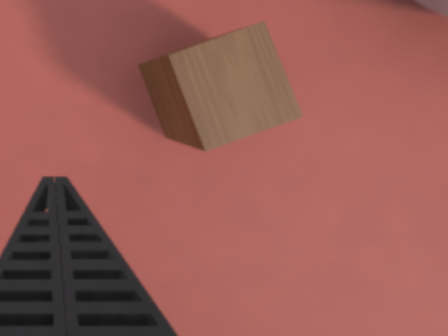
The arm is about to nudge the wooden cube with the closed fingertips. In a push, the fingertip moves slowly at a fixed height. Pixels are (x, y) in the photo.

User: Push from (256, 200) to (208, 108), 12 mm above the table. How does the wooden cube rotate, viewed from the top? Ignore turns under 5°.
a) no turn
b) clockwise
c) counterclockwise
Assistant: a
